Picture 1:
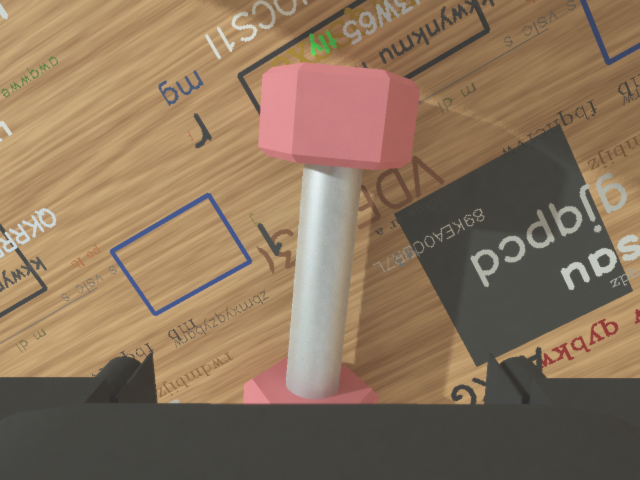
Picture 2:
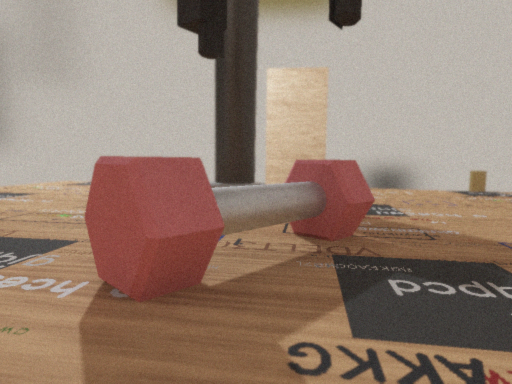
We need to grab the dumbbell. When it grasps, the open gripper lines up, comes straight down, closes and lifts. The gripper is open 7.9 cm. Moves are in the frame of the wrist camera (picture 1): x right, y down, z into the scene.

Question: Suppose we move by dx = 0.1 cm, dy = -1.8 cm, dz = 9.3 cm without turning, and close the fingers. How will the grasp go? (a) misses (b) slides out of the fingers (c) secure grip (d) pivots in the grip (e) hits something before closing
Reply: c
